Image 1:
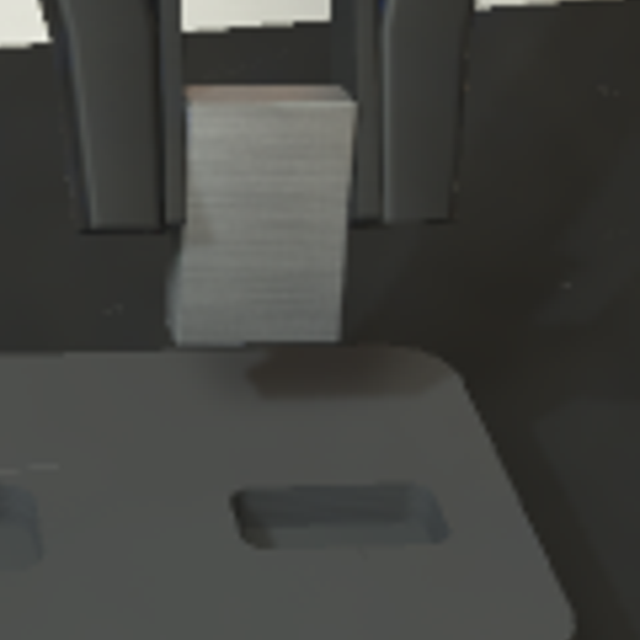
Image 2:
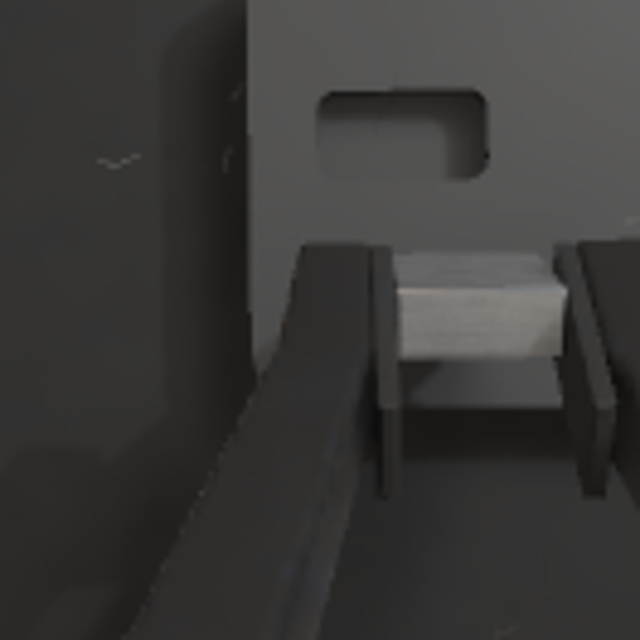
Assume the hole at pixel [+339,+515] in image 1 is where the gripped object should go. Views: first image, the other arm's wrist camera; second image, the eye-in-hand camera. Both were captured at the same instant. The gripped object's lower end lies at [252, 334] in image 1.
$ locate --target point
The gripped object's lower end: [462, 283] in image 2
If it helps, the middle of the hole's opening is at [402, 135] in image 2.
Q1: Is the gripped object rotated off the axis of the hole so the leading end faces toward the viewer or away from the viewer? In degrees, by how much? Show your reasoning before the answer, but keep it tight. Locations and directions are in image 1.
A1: If it were straight, the gripped object would be seen about 61° from end-on
It's seen about 69° from end-on
Its back end leans 69 - 61 = 8° away from the viewer, so its leading end points toward the viewer
=> 8° toward
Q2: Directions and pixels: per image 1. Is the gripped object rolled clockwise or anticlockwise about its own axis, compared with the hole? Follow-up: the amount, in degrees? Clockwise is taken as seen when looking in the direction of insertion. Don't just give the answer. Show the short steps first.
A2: Across its leading end, its midline runs from [175, 335] to [329, 332]
Matched to the hole, that would run from [175, 335] to [329, 332]
So it's rolled about 0°
=> 0°
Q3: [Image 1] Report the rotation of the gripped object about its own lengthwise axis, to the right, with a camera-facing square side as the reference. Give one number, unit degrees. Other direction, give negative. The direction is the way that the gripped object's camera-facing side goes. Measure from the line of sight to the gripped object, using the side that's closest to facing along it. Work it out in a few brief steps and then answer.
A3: Across its leading end, its midline runs from [175, 335] to [329, 332]
Square to the camera, that would run from [174, 330] to [330, 338]
So it's rolled about 12° to the right
=> 12
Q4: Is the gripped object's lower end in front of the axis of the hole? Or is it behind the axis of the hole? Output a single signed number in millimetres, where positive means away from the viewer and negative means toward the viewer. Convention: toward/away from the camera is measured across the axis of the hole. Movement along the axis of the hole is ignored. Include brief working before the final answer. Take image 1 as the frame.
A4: Leading end at [252, 334], hole at [339, 515]
Gap along the axis ≈ 11.1 mm
Pushed straight in, it lands at [244, 422]
Its miss has a component of 83.4 px away from the viewer
Scale that way ≈ 5.03 px/mm
Offset = 83.4 / 5.03 = 16.6 mm
=> 16.6
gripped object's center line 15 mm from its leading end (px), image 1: [260, 199]
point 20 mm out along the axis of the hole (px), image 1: [359, 348]
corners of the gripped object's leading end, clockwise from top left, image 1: [170, 325], [322, 321], [335, 343], [180, 346]
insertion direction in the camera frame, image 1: [-0.01, 0.83, 0.56]
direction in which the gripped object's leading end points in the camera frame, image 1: [-0.01, 0.90, 0.43]
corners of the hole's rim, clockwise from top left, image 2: [315, 91], [488, 88], [488, 179], [316, 181]
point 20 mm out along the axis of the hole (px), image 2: [408, 120]
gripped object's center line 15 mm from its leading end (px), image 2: [472, 304]
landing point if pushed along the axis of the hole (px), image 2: [455, 281]
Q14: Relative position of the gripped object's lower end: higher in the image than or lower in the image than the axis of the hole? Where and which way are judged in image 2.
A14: lower
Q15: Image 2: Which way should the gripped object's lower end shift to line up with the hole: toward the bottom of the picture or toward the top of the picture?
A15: up
